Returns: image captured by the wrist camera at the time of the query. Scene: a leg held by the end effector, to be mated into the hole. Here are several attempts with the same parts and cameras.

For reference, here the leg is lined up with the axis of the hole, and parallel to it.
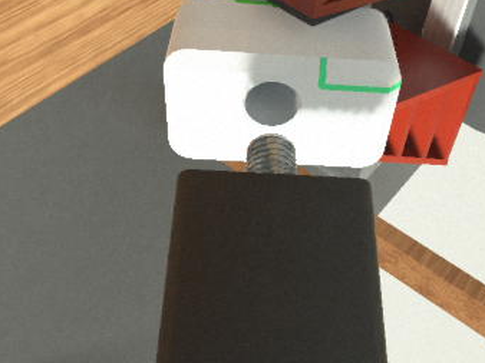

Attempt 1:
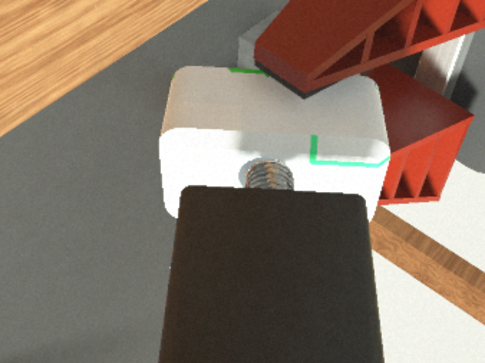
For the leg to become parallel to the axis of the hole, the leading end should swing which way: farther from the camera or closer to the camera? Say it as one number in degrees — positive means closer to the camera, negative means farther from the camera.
8
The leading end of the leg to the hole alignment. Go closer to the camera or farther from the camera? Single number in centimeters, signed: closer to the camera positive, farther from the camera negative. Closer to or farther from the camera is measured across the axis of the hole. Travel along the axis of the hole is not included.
-0.54
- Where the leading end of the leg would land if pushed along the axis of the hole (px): (270, 156)

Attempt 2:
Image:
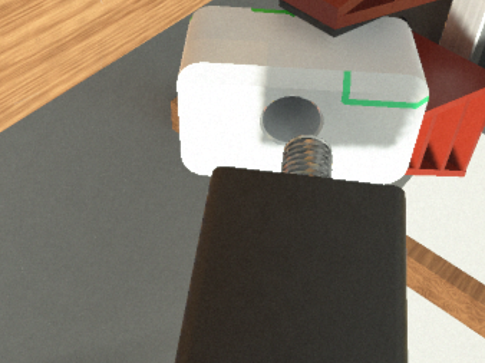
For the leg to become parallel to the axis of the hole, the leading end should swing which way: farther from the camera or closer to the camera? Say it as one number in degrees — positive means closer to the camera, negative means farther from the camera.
0
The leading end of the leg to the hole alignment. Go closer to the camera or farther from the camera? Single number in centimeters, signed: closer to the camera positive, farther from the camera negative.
0.20
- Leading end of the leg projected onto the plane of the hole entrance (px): (306, 131)

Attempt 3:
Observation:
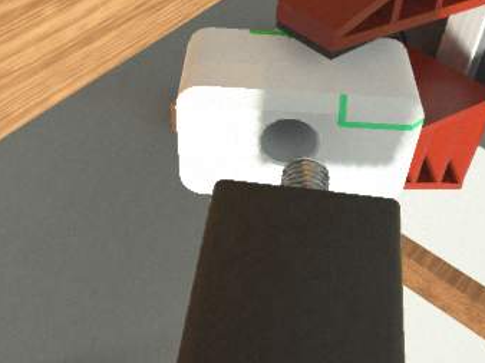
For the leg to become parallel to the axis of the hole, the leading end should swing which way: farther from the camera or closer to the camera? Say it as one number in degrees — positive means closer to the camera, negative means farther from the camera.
5
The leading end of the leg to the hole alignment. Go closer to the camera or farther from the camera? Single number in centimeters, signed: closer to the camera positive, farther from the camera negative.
0.31
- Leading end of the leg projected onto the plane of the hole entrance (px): (304, 157)

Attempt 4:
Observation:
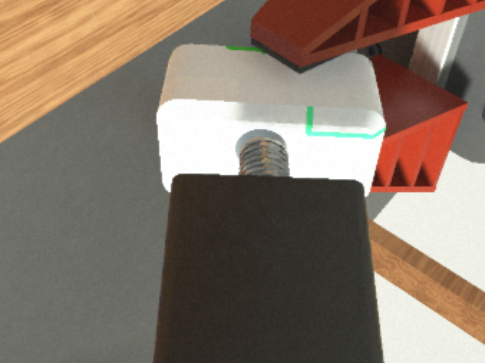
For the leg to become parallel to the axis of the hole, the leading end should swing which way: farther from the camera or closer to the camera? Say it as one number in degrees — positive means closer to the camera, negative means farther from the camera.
1
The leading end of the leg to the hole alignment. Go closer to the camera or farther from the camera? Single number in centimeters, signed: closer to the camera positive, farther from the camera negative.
-0.71
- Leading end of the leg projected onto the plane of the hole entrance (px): (264, 118)

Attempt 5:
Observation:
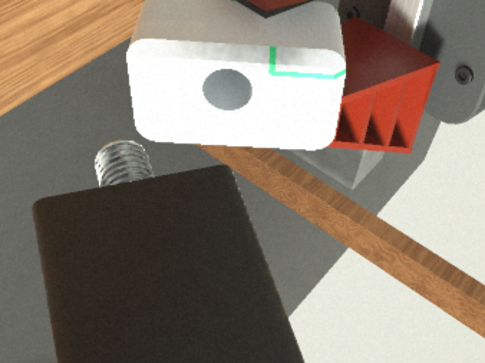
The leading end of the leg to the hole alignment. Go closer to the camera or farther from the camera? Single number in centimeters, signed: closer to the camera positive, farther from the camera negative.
-0.07
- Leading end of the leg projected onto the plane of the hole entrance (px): (145, 70)

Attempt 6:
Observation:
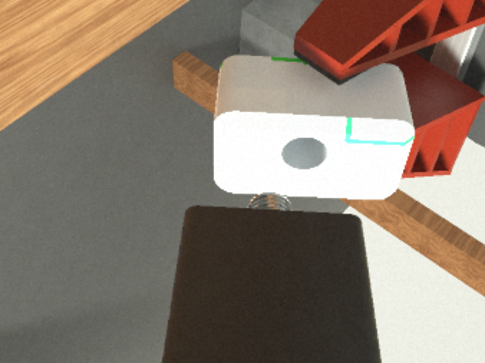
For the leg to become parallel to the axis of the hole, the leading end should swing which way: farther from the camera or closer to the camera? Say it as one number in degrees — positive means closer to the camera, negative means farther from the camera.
17
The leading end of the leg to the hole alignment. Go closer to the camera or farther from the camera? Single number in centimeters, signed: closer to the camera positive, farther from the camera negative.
-0.76
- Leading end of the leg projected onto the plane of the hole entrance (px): (271, 127)

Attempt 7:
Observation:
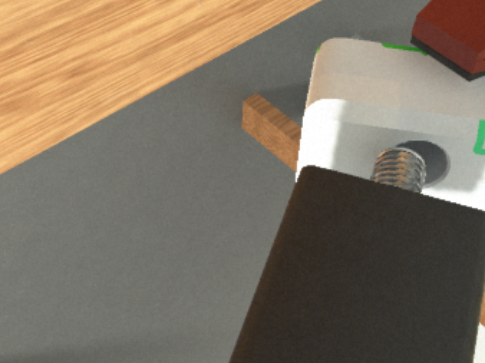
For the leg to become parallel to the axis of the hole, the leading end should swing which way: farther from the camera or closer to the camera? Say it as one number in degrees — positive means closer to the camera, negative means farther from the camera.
2
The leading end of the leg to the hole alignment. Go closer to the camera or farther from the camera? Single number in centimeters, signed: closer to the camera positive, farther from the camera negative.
-0.07
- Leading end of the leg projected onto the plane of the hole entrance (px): (400, 162)
